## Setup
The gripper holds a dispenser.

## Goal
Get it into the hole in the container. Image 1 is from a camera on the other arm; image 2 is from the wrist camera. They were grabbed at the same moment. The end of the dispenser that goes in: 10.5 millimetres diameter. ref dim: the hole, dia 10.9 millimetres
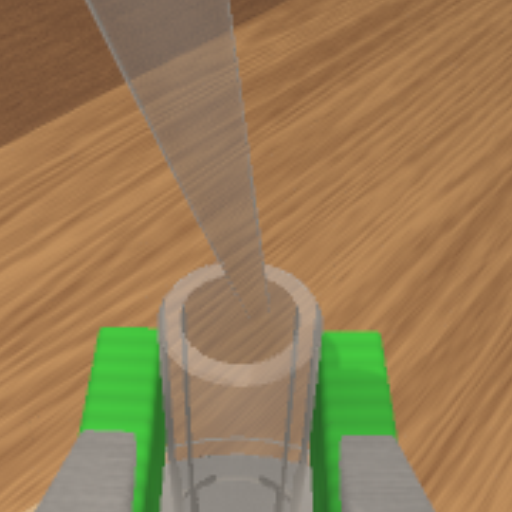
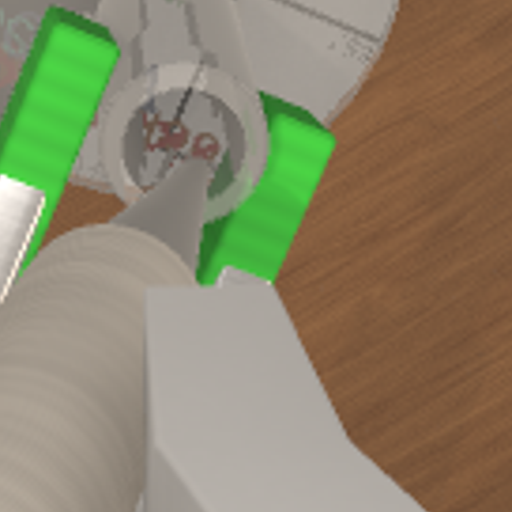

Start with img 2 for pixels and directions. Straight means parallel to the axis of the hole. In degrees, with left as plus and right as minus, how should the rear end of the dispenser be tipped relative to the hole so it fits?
-11°
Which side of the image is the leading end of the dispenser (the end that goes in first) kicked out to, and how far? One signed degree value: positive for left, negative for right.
-11°
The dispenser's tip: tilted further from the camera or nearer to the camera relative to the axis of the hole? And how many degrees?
7° further
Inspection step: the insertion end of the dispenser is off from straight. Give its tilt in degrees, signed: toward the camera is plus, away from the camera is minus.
-7°
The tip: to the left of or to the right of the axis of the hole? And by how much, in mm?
1.0 mm right
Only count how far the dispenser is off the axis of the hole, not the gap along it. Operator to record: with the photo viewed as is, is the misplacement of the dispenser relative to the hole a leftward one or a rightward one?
Rightward
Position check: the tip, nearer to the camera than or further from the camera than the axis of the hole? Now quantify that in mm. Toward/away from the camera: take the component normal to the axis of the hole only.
1.5 mm further
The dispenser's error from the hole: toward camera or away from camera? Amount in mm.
Away from camera, 1.5 mm.
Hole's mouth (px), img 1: (240,317)
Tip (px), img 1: (258,313)
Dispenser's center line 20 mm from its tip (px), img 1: (205,143)
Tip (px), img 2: (198,168)
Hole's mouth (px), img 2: (184,147)
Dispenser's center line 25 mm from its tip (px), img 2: (148,254)
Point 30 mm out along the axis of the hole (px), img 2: (204,285)
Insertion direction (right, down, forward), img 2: [-0.02, -0.38, 0.92]
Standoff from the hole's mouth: 1.6 mm
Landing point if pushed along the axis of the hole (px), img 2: (197,162)
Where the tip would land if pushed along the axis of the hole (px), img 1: (258,324)
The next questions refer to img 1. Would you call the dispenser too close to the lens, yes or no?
Yes
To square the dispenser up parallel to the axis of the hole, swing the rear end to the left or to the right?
Right
